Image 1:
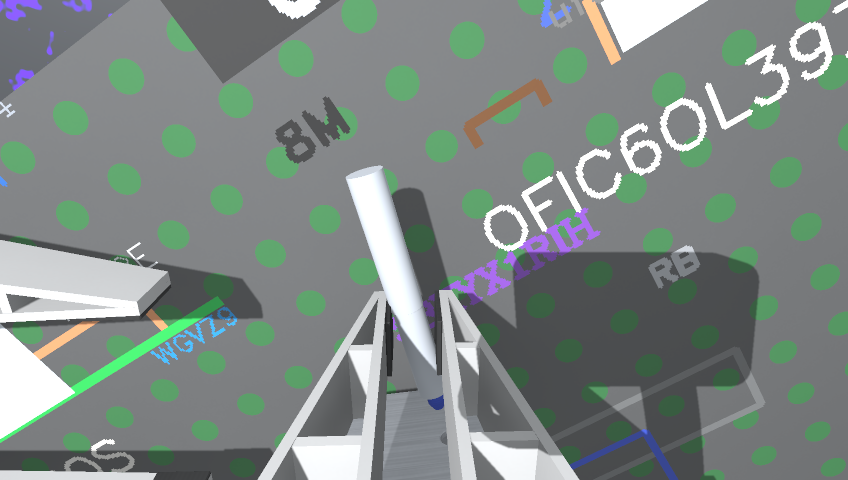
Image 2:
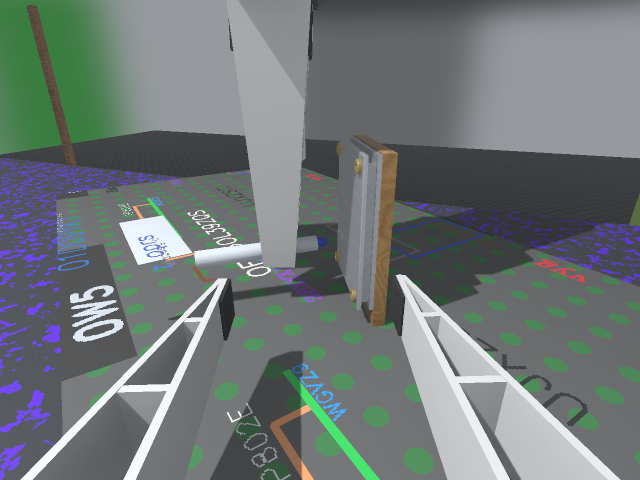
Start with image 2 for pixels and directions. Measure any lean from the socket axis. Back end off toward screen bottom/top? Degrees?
Toward screen bottom, 5°
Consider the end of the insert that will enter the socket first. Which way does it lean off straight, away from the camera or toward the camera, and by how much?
Away from the camera, 7°
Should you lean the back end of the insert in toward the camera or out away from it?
away
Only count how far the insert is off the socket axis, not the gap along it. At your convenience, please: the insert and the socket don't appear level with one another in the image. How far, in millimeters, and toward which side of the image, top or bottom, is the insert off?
Toward the bottom, 3 mm
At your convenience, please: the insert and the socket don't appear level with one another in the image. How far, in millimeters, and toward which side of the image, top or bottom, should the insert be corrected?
Toward the top, 3 mm
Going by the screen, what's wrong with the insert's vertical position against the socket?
It's low
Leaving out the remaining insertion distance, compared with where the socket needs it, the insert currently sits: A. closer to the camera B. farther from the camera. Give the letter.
A
